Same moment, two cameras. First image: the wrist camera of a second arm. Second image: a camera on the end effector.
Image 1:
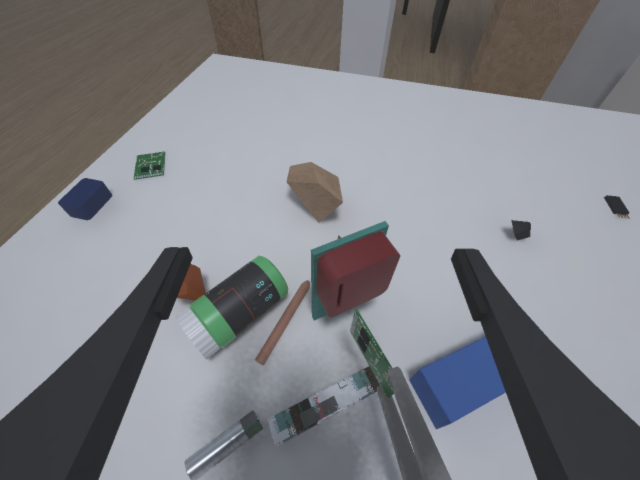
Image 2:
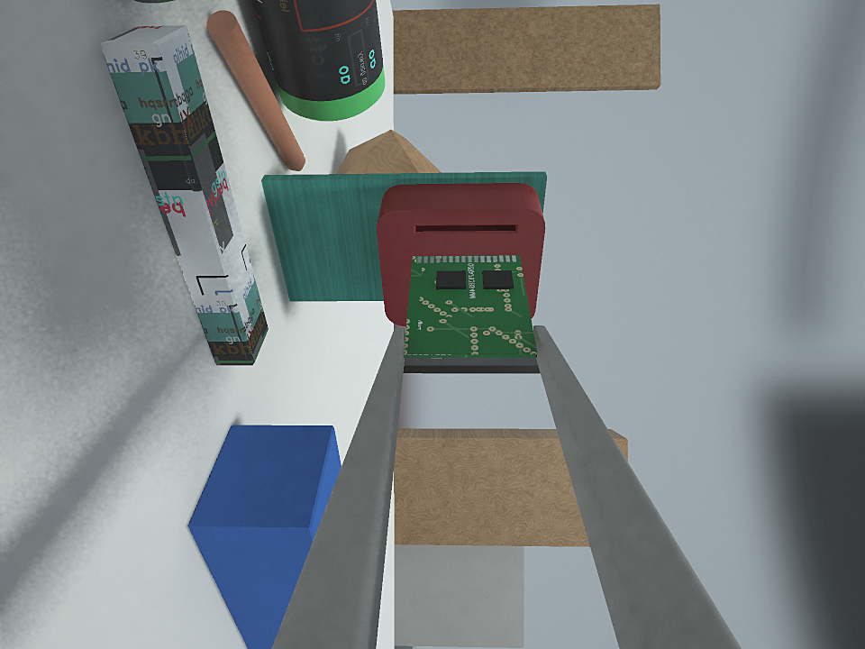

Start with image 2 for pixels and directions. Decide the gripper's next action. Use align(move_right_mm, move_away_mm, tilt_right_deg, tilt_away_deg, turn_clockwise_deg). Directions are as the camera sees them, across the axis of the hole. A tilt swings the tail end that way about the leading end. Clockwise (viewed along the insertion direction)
align(0.2, 0.0, 0, -1, 0)
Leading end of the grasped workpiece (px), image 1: (353, 320)
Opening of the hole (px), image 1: (339, 297)
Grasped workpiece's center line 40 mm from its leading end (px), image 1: (388, 381)
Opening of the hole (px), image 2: (465, 229)
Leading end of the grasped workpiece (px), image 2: (466, 257)
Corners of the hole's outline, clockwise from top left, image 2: (415, 227), (516, 226), (515, 231), (415, 232)
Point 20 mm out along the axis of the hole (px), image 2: (466, 260)
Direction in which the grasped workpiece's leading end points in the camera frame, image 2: [0.02, -0.65, 0.76]
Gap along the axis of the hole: 18.1 mm
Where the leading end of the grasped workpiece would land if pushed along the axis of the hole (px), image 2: (464, 229)
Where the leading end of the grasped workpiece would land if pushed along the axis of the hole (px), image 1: (339, 297)
